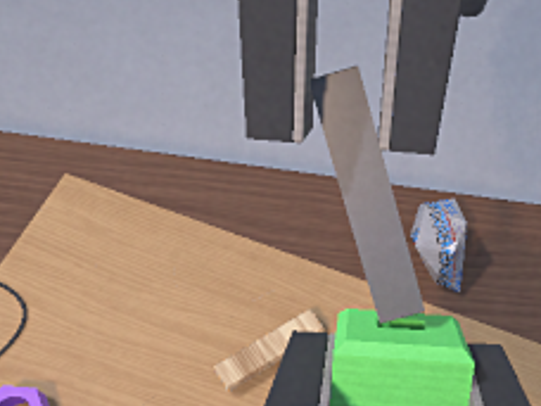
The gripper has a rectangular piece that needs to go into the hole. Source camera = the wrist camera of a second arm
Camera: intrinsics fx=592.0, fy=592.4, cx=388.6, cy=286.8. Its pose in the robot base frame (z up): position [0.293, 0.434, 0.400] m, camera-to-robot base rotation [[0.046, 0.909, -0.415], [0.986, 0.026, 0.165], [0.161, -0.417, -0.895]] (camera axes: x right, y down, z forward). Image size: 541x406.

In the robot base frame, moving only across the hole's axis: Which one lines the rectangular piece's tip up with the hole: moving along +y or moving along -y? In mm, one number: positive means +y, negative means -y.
0.5
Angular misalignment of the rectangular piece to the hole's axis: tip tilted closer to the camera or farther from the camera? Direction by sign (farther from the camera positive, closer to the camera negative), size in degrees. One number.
-4
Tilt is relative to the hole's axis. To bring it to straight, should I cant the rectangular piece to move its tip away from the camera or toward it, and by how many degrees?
Tip away from the camera, 4°
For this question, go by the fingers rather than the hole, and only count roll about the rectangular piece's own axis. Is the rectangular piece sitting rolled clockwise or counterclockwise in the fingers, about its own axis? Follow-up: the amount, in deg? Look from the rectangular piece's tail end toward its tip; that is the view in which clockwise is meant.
1 degree clockwise
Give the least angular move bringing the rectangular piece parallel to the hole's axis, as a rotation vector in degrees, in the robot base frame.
[-14, 8, -14]
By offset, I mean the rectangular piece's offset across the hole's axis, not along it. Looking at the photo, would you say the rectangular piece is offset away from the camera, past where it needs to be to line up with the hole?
No
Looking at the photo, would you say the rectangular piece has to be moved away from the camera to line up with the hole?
Yes
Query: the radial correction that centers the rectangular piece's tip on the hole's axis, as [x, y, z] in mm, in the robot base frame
[-1.5, 0.5, -1.6]
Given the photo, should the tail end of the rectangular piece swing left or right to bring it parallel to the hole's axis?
right
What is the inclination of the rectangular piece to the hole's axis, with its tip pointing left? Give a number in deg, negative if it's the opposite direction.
-21
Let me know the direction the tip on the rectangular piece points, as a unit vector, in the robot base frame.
[0.77, 0.33, -0.55]
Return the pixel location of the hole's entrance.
[401, 323]
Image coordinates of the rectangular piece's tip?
[402, 315]
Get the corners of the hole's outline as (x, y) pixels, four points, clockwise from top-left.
[378, 317], [423, 320], [425, 329], [378, 326]
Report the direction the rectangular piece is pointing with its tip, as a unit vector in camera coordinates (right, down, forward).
[0.27, 0.94, 0.23]
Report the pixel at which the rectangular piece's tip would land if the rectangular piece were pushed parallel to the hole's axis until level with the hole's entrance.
[400, 327]
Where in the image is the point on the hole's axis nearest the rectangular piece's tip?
[402, 311]
